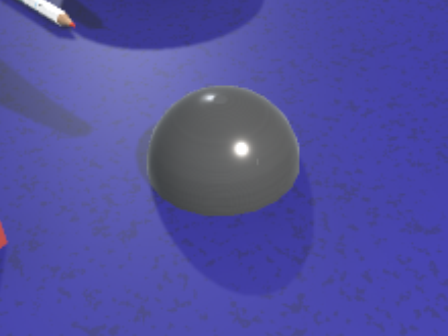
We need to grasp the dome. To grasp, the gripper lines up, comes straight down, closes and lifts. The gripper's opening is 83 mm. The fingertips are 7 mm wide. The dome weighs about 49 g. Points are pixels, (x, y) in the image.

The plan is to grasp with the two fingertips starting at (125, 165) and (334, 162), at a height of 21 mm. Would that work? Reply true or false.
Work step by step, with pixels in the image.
Way in: clear.
The fingers overlap it by 4 mm from their tips.
They only catch its edge, so the first finger pushes it aside.
Answer: false
